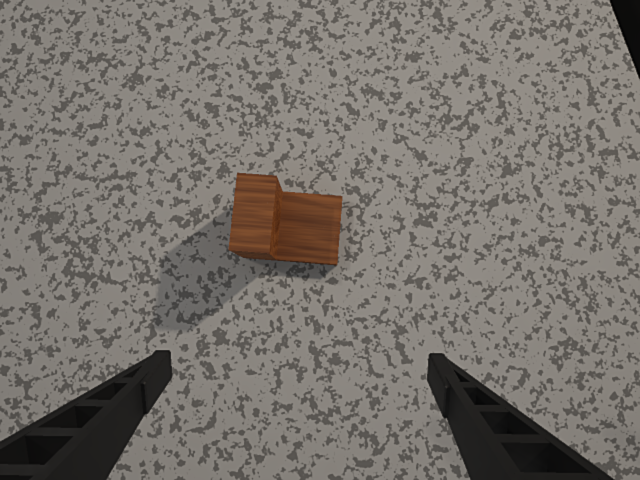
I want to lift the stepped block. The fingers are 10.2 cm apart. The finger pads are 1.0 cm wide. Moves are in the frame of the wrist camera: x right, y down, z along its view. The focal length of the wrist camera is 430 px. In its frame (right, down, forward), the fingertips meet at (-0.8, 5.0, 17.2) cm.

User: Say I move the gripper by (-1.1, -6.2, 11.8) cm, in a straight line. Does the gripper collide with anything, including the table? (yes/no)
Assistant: no

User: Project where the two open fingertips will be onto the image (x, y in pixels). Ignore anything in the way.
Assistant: (215, 222) and (366, 223)

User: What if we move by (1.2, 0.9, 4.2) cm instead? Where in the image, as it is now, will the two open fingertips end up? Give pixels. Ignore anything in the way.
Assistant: (224, 357) and (429, 359)

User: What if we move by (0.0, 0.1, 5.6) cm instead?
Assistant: (208, 336) and (401, 338)

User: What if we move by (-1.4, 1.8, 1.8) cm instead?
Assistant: (154, 393) and (385, 396)

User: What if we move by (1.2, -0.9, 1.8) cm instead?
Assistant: (212, 330) and (443, 333)
